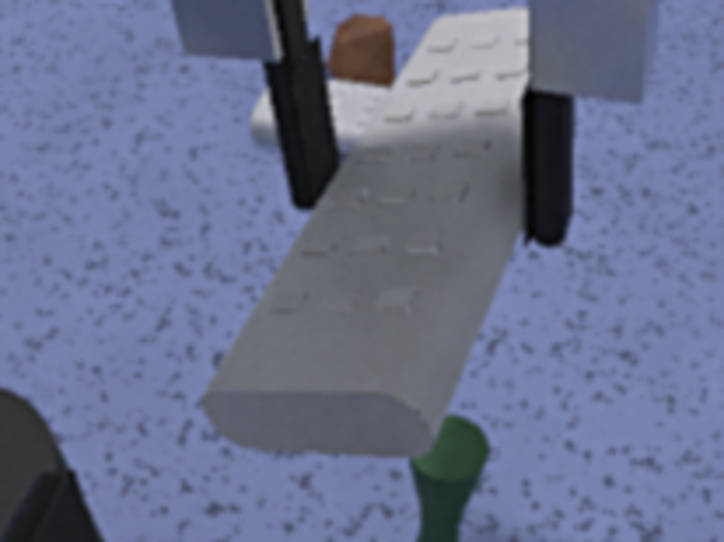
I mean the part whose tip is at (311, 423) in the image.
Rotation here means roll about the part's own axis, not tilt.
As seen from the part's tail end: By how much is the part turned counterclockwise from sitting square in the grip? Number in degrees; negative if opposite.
-13
